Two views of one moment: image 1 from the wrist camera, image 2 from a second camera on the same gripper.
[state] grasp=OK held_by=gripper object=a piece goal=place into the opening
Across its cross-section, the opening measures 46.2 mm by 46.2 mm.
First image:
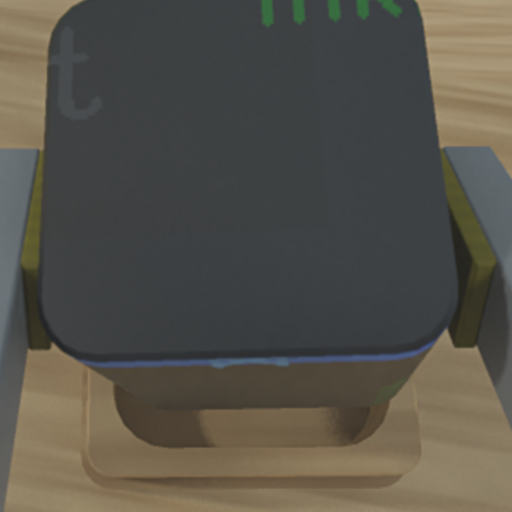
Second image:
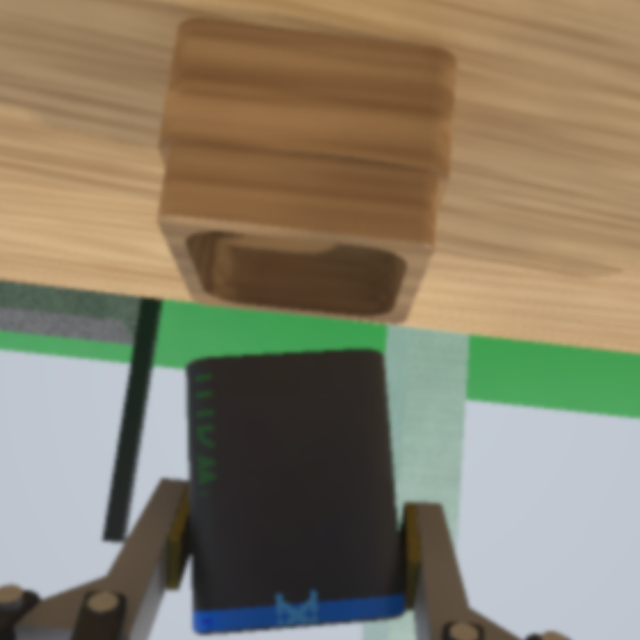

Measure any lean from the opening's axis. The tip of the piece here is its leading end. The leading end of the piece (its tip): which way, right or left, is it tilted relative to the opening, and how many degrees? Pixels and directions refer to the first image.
Right, 9°

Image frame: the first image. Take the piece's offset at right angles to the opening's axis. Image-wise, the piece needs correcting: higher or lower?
Lower
